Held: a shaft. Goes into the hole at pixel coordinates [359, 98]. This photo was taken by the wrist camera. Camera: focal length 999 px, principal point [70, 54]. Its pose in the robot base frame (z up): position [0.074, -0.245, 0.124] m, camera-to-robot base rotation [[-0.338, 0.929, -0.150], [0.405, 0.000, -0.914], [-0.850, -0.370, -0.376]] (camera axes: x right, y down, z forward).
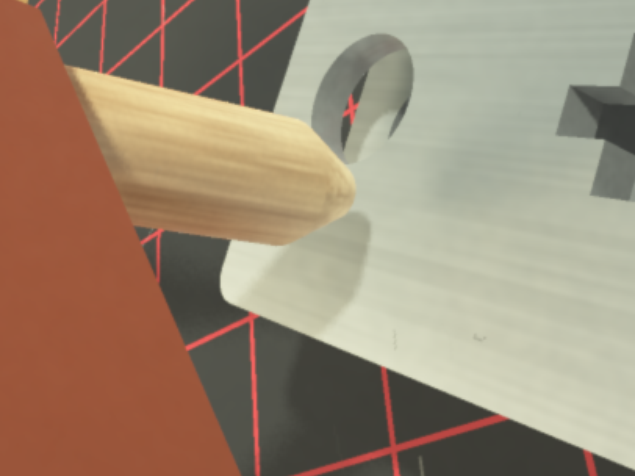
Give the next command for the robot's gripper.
Swing the shaft's back end 8 degrees up in the image and 8 degrees away from the camera, pivoting on its leading end. Move the shaft 12.6 mm up in the image and 14.0 mm away from the camera. Then guide it straight in.
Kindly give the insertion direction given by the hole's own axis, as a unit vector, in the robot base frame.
[0.00, 0.00, -1.00]
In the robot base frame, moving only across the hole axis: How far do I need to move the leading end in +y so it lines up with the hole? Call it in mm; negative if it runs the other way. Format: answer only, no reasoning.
-11.2
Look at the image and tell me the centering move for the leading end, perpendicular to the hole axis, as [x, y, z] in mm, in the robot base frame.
[-15.1, -11.2, 0.0]
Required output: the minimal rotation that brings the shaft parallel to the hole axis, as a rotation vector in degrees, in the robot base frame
[6, -10, 0]
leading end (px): [335, 191]
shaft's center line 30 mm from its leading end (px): [140, 154]
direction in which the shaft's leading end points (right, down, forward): [0.85, 0.20, 0.49]
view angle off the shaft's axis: 45 degrees
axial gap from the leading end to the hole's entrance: 8.3 mm
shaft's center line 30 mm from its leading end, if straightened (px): [137, 107]
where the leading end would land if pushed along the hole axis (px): [383, 211]
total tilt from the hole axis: 12 degrees
